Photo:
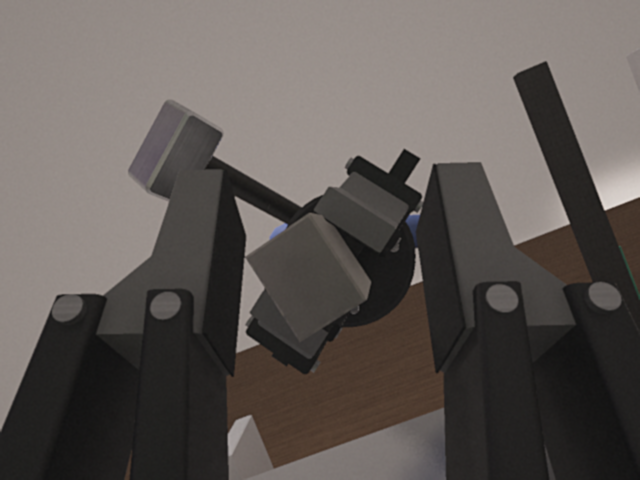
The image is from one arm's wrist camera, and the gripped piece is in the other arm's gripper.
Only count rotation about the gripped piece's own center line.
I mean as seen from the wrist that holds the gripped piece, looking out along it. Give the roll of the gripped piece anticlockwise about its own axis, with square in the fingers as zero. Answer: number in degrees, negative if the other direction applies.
23.9
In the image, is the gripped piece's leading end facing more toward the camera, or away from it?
Toward
